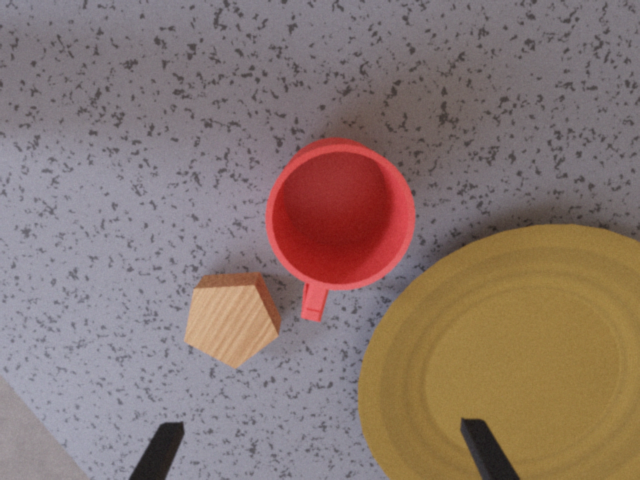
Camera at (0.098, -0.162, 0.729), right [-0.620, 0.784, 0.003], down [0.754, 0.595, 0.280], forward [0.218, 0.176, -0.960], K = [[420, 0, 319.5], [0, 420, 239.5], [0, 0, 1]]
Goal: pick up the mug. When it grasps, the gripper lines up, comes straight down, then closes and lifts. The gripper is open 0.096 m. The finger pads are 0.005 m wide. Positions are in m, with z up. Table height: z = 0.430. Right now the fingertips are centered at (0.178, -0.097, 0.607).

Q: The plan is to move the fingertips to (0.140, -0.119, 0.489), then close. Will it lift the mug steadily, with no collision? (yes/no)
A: yes

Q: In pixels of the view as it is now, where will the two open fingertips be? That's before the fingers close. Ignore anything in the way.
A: (251, 224) and (414, 222)

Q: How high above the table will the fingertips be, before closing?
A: 0.059 m
